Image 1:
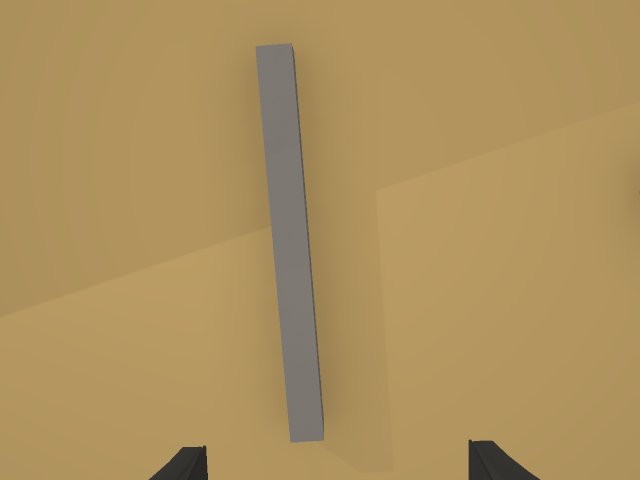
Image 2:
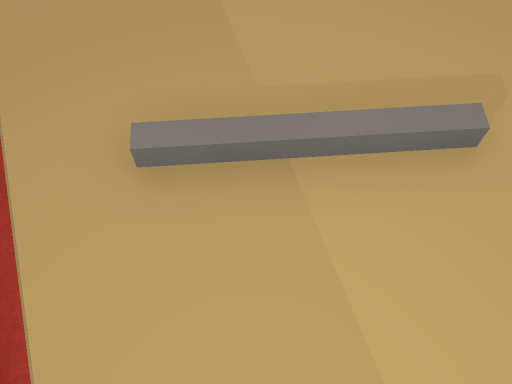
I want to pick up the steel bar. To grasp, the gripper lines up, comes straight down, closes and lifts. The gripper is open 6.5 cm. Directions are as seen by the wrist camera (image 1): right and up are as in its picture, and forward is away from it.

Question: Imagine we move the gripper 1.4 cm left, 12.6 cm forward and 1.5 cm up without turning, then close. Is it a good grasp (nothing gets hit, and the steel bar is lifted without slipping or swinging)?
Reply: Yes
